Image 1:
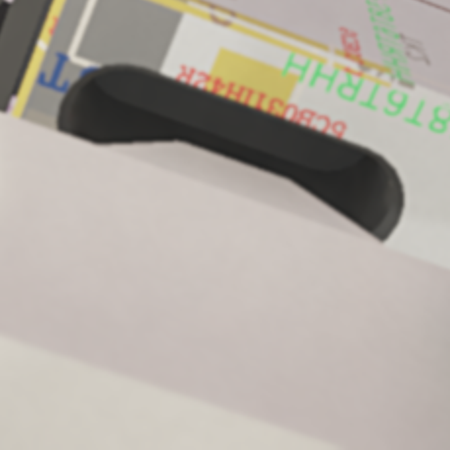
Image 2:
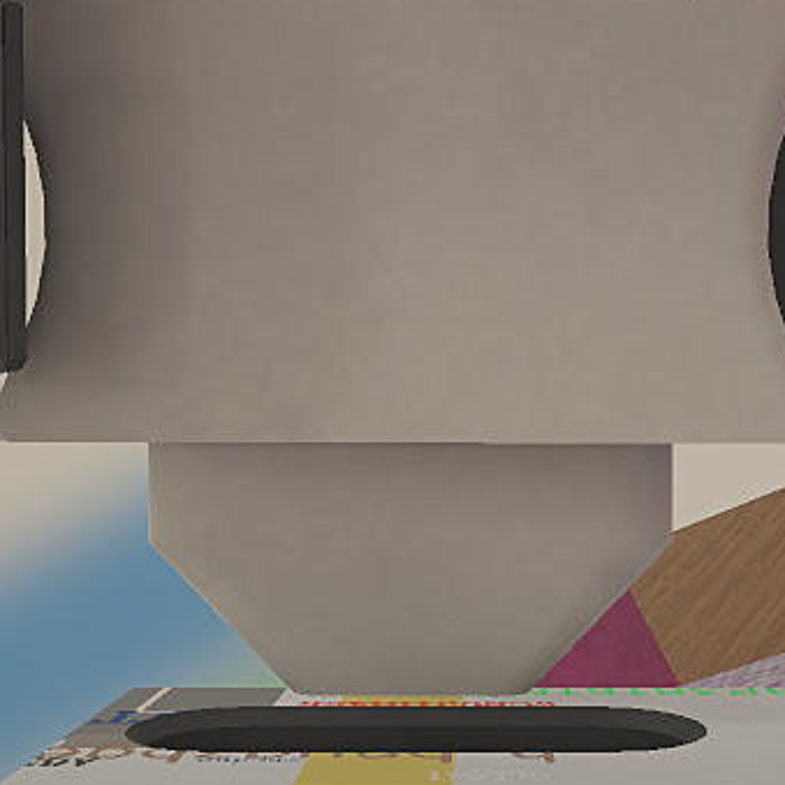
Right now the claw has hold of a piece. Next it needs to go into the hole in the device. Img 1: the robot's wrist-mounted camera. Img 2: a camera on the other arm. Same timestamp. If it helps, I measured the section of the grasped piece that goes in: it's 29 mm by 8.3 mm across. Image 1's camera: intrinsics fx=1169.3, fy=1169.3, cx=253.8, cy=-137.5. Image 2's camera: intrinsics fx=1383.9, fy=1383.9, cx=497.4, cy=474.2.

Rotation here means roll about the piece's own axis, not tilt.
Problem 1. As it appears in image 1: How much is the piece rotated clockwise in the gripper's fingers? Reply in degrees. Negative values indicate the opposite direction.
20

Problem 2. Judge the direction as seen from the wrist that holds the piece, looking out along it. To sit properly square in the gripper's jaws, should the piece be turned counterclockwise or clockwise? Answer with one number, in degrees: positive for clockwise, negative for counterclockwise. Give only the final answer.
-20

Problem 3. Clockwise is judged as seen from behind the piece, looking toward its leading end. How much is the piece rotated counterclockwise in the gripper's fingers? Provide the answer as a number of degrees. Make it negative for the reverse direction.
-20
